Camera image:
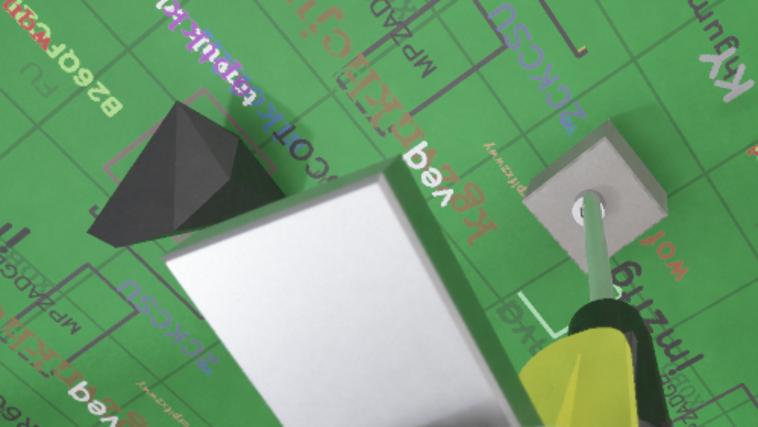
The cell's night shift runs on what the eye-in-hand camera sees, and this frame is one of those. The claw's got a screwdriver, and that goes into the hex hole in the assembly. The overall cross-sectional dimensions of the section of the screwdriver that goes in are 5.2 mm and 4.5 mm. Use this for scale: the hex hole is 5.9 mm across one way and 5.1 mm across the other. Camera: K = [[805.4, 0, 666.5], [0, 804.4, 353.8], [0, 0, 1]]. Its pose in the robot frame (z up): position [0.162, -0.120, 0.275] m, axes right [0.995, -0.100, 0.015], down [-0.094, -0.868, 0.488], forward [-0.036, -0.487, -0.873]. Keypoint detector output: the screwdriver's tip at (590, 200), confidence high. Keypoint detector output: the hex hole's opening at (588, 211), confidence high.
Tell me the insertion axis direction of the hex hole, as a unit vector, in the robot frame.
[0.00, 0.00, -1.00]
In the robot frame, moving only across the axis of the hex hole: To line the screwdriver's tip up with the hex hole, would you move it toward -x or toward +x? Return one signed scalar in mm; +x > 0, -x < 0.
-4.2
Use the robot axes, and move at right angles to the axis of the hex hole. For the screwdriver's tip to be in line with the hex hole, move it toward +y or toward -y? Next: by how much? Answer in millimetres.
11.7 mm -y
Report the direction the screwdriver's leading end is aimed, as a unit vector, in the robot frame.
[-0.11, 0.01, -0.99]
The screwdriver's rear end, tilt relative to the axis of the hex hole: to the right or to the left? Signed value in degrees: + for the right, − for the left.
6
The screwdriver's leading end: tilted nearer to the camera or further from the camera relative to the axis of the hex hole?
further
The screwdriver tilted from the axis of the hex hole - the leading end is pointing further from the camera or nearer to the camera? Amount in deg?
2° further
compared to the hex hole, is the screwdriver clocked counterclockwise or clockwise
clockwise
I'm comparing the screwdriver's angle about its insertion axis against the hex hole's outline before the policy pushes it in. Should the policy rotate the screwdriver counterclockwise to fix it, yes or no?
Yes.
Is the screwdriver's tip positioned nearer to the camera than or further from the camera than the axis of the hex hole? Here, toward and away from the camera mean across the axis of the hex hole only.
nearer
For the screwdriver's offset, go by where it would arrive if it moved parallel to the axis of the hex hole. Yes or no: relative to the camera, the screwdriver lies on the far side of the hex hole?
No
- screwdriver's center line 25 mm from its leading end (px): (594, 232)
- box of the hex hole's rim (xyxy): [579, 203, 596, 220]
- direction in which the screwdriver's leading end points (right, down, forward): [-0.12, -0.48, 0.87]
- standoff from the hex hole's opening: 25.3 mm
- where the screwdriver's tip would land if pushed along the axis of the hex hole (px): (596, 174)
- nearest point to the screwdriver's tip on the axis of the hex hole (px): (582, 241)
